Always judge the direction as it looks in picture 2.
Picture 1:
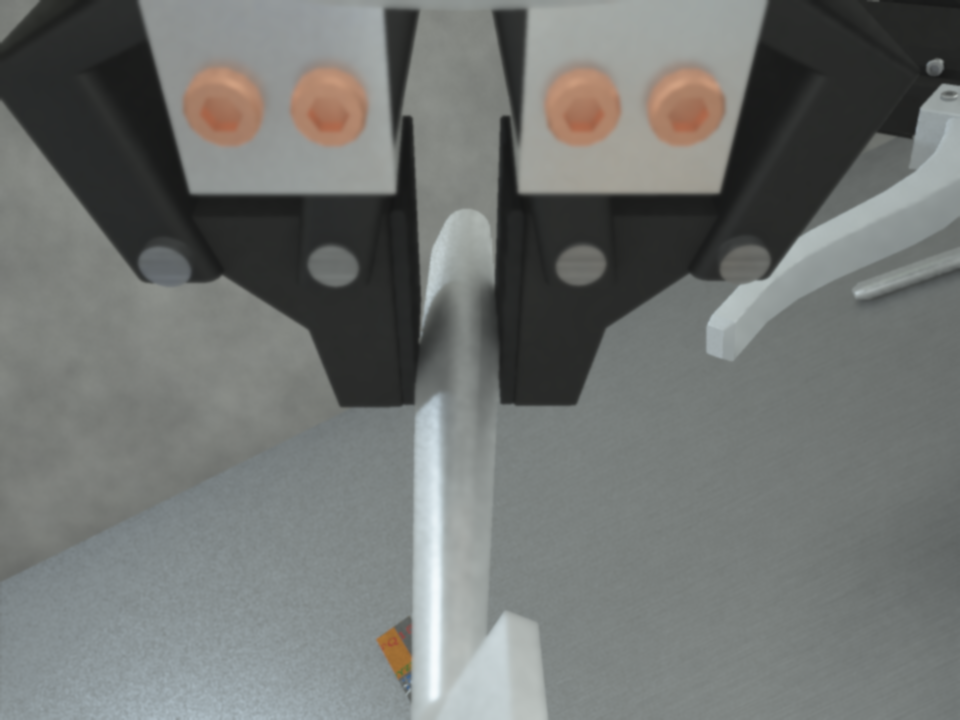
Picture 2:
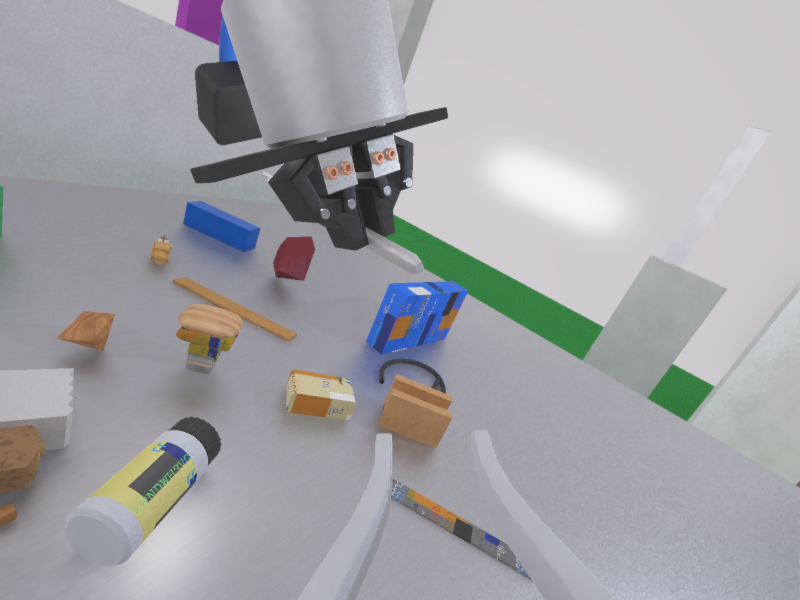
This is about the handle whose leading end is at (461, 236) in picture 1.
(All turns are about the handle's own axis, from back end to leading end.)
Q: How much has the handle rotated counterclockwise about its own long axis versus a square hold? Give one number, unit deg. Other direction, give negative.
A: 26.9
